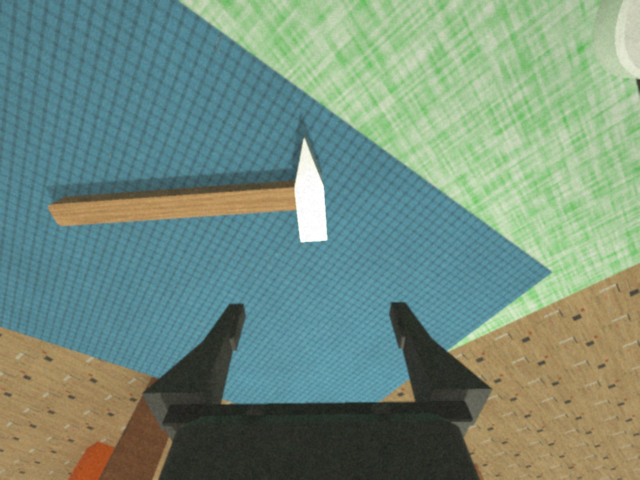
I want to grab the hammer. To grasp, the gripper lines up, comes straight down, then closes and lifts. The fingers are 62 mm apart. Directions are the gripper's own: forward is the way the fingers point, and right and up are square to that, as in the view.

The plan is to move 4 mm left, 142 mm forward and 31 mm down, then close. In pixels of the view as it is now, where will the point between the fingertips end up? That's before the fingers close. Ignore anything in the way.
(311, 219)

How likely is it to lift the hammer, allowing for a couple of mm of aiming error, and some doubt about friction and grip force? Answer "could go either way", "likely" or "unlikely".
likely

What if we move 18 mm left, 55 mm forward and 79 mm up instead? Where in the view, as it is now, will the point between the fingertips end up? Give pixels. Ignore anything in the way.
(275, 91)

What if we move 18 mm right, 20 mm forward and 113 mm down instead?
(344, 406)
